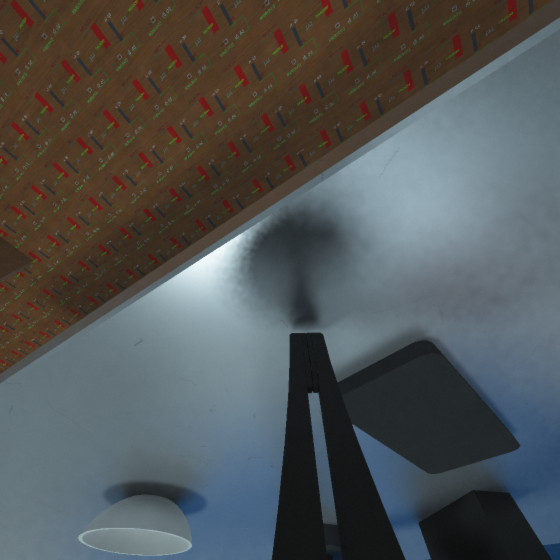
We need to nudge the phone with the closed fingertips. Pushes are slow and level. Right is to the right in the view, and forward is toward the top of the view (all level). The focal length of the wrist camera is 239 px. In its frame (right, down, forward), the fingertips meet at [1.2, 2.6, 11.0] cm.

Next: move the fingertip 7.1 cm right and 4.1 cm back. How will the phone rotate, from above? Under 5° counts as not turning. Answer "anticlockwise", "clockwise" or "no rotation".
clockwise

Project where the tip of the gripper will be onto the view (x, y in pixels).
[429, 388]

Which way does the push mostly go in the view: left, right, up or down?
right

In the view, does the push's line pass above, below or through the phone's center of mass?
Above it

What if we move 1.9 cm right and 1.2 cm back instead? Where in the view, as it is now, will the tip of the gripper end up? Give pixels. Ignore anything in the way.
[343, 352]
